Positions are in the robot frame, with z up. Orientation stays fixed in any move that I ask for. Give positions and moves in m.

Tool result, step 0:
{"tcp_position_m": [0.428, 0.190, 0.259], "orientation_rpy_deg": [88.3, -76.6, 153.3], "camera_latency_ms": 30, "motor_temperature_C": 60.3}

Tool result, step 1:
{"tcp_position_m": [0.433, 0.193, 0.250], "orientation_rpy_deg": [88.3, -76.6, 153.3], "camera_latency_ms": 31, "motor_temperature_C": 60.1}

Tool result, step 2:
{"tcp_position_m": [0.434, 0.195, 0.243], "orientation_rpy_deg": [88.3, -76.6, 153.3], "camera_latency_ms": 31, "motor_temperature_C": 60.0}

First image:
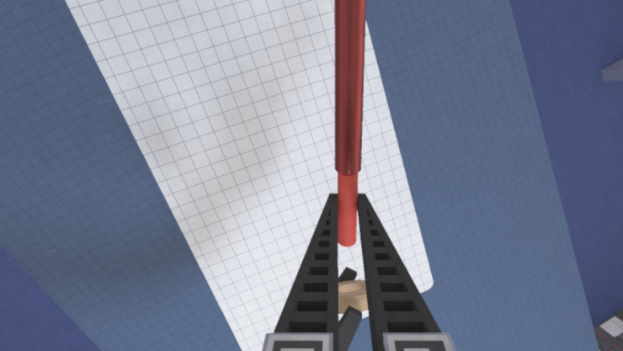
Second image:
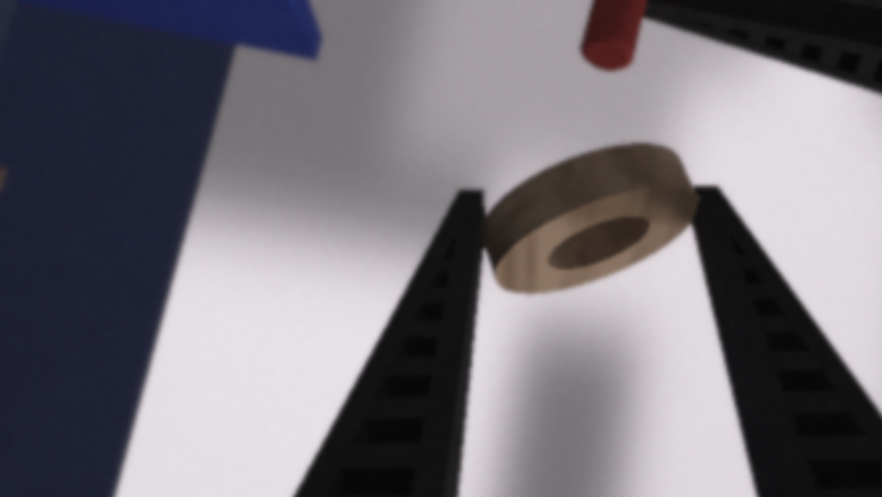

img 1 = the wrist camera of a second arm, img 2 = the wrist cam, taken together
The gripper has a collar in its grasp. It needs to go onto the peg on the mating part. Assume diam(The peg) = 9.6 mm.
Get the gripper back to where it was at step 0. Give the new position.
[0.428, 0.190, 0.259]

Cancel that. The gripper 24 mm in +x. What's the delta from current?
[0.024, 0.000, 0.000]

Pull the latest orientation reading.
[88.3, -76.6, 153.3]
